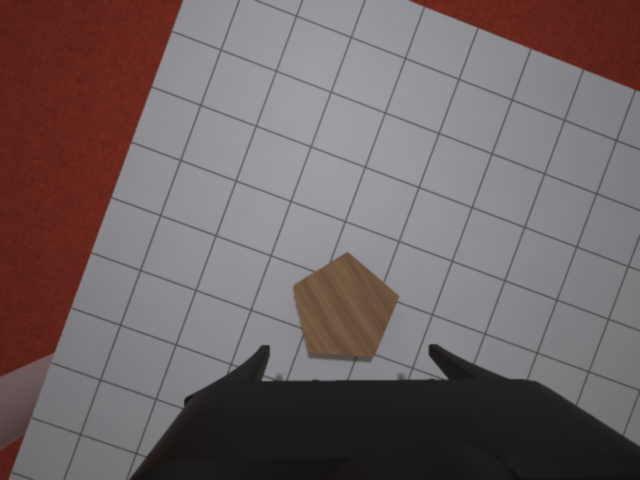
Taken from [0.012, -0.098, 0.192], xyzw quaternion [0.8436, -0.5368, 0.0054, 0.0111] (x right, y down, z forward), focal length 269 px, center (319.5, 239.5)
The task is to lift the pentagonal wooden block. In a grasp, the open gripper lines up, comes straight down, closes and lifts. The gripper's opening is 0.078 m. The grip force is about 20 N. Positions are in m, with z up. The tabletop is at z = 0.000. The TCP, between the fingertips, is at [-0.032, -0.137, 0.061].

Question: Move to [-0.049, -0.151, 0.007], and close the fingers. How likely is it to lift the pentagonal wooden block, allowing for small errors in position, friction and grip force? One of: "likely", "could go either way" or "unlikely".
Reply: likely

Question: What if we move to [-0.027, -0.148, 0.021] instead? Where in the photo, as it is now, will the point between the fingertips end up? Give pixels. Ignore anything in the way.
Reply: [359, 324]

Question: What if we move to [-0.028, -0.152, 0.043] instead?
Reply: [371, 342]

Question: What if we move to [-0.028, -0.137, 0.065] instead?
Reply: [354, 346]

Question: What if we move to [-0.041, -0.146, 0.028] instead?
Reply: [349, 347]
